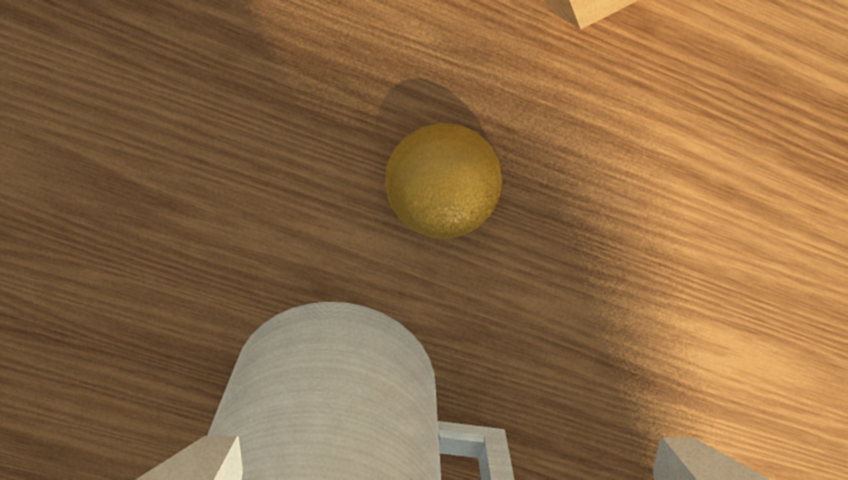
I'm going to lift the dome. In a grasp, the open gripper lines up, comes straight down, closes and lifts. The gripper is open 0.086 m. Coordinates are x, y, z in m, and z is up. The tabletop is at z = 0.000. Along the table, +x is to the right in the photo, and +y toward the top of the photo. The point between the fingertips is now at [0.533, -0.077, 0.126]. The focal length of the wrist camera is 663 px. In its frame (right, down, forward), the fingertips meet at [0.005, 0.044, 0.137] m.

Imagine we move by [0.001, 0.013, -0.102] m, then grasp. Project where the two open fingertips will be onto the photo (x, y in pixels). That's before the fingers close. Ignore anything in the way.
[308, 205] and [563, 209]

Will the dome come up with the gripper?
No

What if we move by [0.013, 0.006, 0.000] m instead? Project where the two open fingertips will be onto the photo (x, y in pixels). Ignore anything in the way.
[302, 428] and [724, 430]

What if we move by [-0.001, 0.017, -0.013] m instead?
[242, 346] and [644, 349]

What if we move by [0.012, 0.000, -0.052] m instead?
[328, 317] and [636, 320]
